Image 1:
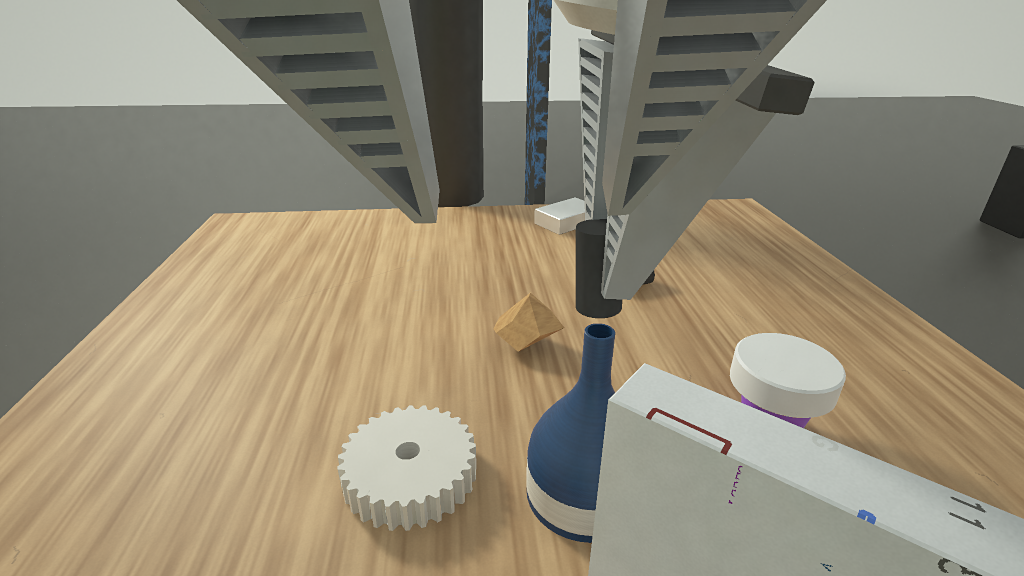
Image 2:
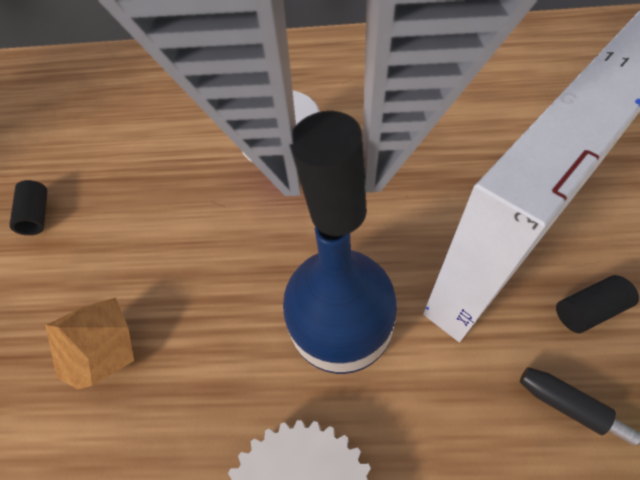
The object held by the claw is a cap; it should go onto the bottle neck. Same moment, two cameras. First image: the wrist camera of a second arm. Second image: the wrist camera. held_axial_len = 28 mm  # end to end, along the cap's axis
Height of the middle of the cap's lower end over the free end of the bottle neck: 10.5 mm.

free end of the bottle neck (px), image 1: [599, 331]
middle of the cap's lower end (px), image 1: [598, 307]
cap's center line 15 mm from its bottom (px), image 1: [599, 265]
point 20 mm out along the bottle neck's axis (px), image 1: [605, 278]
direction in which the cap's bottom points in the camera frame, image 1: [0.05, 0.90, 0.43]
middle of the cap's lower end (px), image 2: [338, 211]
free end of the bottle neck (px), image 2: [332, 228]
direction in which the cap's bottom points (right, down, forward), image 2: [0.12, 0.47, 0.87]
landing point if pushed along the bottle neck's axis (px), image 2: [339, 233]
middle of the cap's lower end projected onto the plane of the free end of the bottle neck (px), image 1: [596, 334]
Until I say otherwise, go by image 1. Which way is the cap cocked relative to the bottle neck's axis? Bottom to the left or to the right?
right
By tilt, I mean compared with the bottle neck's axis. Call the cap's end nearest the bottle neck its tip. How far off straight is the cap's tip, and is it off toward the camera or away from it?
2°, toward the camera
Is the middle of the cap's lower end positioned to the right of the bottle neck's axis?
no
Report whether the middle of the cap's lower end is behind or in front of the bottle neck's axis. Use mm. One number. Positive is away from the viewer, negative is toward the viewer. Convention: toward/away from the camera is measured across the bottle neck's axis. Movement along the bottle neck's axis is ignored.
-2.5
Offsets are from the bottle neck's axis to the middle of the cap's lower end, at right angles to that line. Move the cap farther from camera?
Yes
